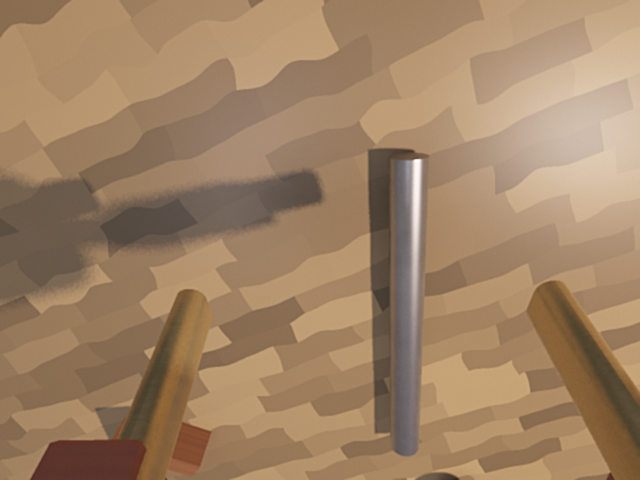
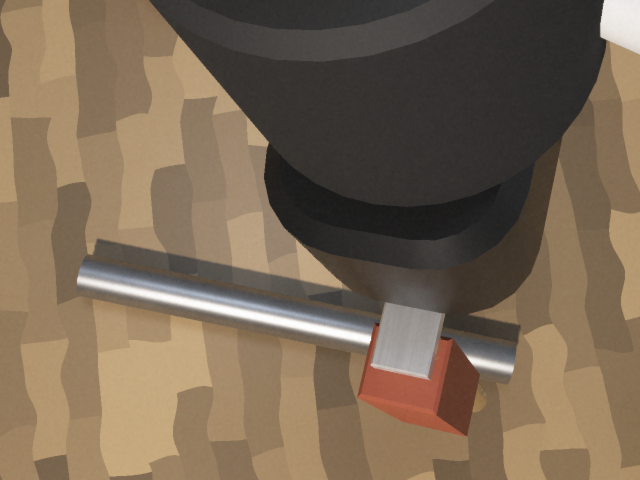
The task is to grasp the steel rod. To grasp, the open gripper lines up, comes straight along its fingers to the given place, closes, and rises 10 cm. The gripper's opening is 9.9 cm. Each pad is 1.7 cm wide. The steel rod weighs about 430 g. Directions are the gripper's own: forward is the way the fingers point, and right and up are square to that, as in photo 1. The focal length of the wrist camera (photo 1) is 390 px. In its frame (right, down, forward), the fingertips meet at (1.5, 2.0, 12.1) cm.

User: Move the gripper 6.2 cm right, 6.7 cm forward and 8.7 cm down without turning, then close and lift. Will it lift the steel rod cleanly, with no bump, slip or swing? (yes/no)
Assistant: yes
